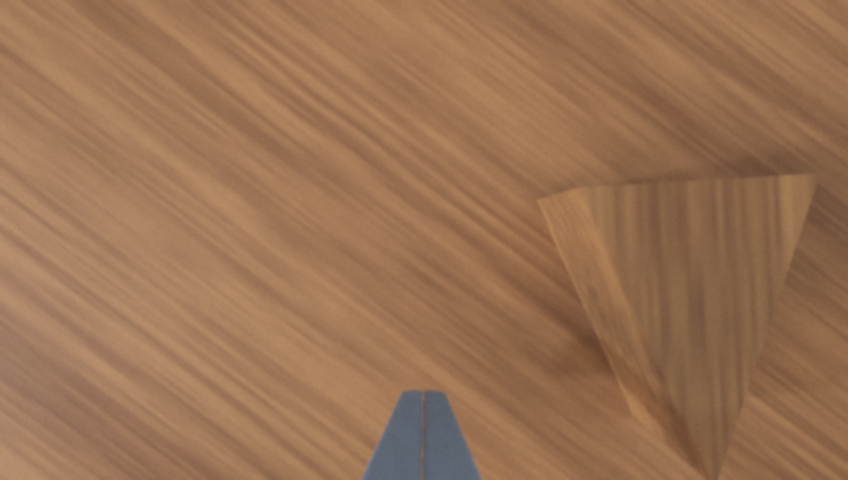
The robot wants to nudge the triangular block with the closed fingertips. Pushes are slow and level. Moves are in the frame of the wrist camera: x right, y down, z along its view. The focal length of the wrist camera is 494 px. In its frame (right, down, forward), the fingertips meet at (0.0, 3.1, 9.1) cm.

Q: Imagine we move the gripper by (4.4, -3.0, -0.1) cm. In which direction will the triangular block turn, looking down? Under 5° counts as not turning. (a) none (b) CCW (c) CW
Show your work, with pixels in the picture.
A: The push goes from (423, 405) to (664, 240).
In the picture, it goes mostly right.
The center of mass is at (658, 274).
The push's line passes above the center of mass.
Pushing right, above the center of mass, turns it clockwise.
Answer: c

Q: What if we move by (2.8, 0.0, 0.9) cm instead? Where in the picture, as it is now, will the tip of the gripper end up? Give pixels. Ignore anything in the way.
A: (563, 390)
